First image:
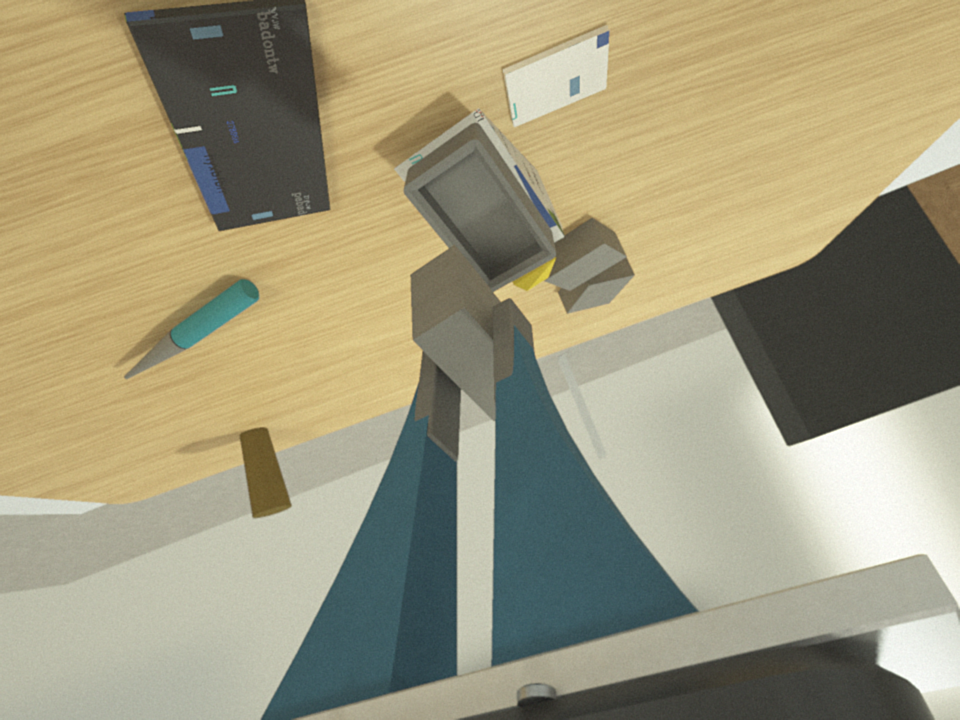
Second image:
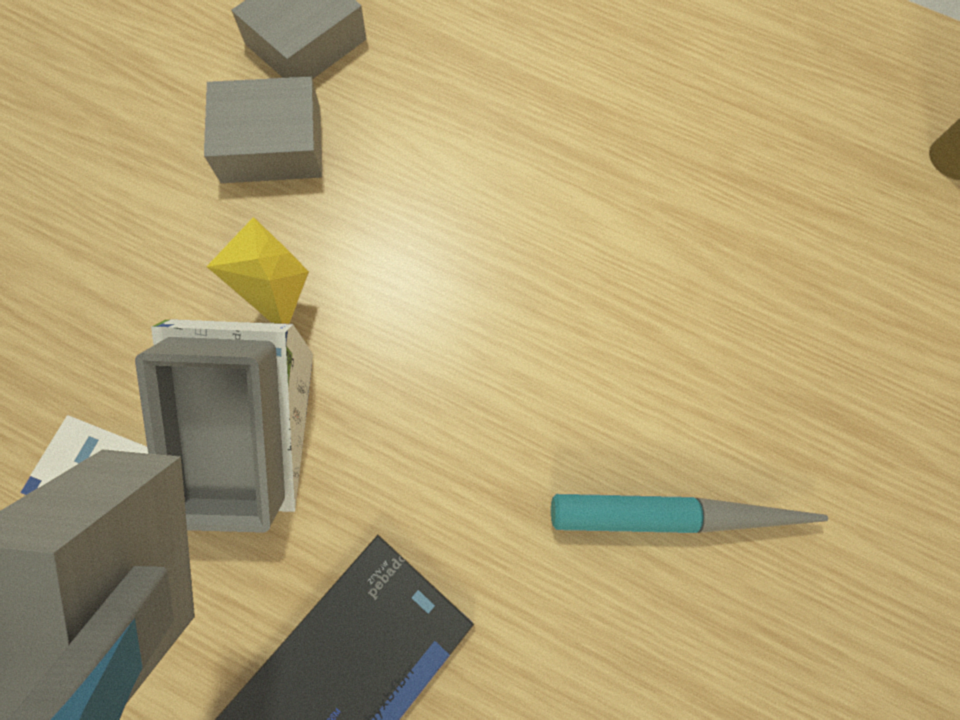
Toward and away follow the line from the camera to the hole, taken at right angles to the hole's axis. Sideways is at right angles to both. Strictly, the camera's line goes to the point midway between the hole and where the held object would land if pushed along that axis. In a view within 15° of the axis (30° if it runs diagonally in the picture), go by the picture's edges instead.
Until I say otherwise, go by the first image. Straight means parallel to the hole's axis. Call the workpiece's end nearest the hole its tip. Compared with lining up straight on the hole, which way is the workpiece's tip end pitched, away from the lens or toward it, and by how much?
Away from the lens, 2°
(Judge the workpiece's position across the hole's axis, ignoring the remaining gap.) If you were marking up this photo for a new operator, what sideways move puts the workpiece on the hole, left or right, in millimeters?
Right, 4 mm
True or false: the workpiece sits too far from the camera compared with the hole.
True
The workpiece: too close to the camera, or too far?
Too far
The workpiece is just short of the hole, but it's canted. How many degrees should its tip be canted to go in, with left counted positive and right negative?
-6°
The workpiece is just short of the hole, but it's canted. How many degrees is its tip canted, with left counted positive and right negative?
+6°
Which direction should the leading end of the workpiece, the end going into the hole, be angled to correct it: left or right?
right
